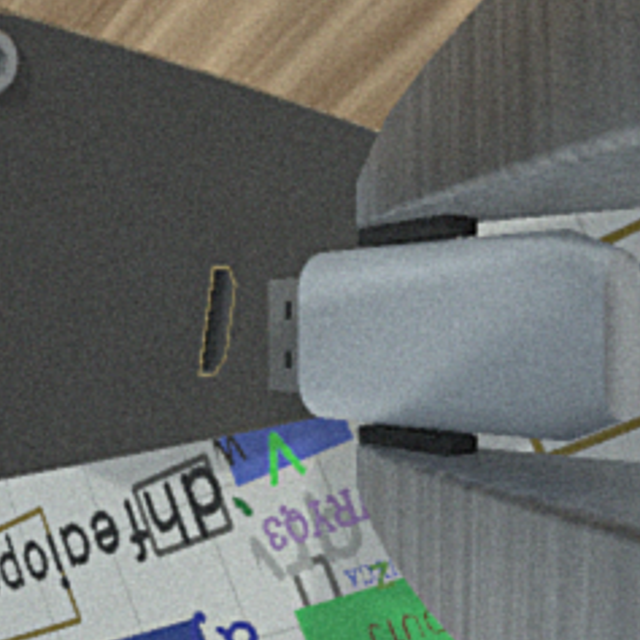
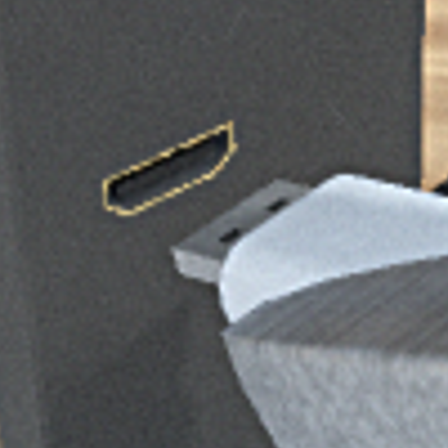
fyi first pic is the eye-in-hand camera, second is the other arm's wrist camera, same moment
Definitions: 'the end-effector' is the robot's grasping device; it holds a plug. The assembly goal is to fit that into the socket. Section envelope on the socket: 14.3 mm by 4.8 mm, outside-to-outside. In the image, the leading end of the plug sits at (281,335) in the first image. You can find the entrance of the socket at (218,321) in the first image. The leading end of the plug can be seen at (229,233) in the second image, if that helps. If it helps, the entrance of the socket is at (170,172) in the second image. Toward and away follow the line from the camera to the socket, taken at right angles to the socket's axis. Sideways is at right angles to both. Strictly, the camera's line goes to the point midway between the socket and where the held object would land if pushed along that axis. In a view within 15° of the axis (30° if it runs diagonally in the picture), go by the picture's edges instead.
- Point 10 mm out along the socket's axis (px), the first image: (277,335)
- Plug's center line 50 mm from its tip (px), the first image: (620,335)
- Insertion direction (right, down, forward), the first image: [-0.89, -0.19, 0.42]
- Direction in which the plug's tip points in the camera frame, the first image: [-0.72, 0.00, 0.70]
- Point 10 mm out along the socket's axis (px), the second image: (228,226)
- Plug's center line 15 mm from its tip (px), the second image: (340,263)
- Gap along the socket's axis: 10.0 mm
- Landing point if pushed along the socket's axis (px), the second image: (171,179)
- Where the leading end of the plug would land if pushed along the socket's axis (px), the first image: (222,321)

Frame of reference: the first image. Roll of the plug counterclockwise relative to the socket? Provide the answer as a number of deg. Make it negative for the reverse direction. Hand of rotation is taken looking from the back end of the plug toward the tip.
0

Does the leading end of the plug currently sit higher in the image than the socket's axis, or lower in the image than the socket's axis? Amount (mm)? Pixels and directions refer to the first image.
Higher, 0.2 mm

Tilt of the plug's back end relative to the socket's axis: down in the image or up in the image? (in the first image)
Up

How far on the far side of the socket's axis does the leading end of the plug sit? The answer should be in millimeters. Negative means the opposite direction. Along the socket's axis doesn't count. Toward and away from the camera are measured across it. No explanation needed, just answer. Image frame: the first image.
+0.8

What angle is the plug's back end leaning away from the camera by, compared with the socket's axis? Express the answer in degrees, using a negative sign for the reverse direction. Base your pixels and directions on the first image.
-20

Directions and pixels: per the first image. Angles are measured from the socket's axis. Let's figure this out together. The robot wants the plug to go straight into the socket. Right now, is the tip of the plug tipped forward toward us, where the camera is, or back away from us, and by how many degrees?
Back away from us, 20 degrees.
